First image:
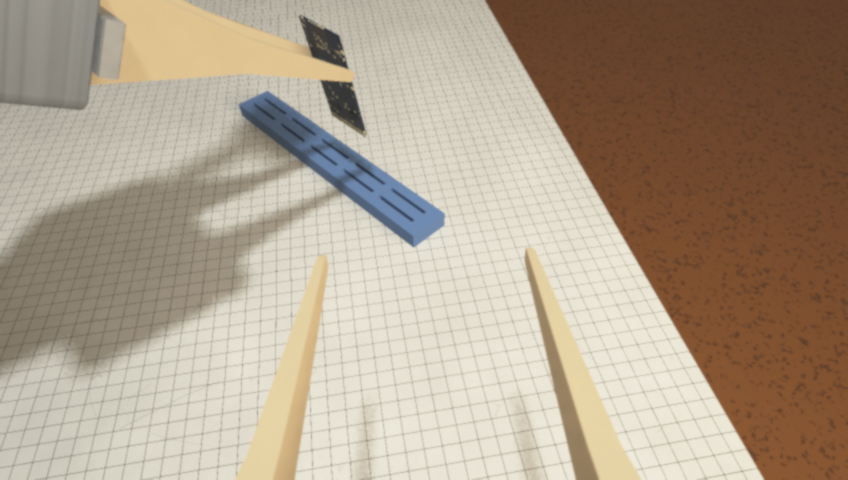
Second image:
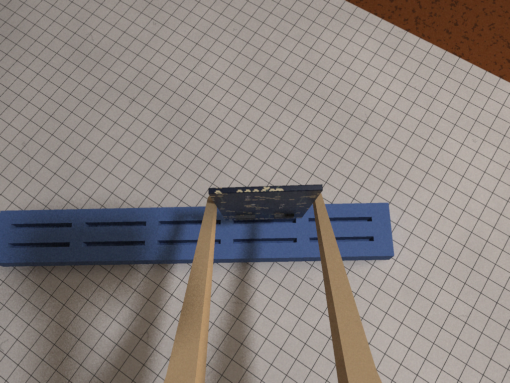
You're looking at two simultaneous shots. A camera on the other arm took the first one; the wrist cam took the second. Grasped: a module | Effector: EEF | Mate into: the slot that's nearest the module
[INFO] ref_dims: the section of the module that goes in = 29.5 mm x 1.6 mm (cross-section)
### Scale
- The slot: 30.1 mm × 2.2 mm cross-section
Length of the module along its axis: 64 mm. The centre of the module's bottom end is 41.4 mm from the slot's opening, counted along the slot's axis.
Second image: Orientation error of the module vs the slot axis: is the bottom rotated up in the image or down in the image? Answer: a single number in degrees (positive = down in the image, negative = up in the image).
-9

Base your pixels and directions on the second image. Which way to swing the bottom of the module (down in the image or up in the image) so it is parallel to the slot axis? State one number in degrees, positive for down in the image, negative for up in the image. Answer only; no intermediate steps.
+9

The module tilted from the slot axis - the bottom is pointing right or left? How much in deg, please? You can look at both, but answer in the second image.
Left, 1°

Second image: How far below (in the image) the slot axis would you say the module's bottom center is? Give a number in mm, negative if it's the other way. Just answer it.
+0.2

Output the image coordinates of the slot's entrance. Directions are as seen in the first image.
(357, 180)

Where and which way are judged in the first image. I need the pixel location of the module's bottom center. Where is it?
(349, 125)

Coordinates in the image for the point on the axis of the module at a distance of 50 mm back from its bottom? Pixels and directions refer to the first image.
(325, 49)

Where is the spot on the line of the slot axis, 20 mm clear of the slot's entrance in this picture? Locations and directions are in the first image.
(353, 155)

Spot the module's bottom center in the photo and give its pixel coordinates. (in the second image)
(263, 217)

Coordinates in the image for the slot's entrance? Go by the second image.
(264, 240)

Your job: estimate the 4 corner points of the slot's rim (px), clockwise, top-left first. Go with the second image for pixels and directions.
(233, 239), (296, 237), (296, 242), (233, 243)

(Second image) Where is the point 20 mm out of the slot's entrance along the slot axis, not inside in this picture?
(264, 230)

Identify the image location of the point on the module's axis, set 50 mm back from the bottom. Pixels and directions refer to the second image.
(264, 197)

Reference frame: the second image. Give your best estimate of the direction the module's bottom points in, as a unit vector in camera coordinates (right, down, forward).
[0.01, 0.17, 0.99]

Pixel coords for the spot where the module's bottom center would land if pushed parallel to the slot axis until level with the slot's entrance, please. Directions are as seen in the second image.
(264, 241)

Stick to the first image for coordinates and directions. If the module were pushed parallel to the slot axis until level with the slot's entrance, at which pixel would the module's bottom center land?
(357, 180)
